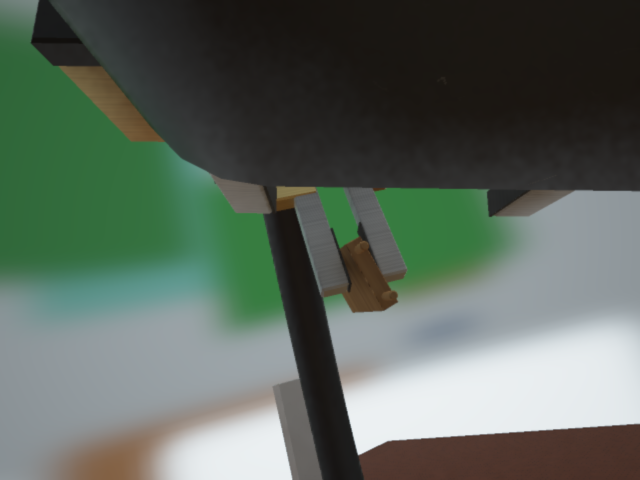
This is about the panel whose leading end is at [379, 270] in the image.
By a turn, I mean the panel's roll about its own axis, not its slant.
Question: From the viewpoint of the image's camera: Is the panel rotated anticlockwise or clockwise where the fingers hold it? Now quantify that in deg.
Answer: Anticlockwise, 17 degrees
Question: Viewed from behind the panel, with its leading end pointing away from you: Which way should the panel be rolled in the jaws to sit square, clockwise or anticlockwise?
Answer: Anticlockwise
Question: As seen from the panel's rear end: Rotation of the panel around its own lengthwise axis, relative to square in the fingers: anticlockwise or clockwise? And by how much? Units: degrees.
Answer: Clockwise, 17 degrees
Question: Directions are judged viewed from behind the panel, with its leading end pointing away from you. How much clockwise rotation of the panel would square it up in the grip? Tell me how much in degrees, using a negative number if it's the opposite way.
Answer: -17
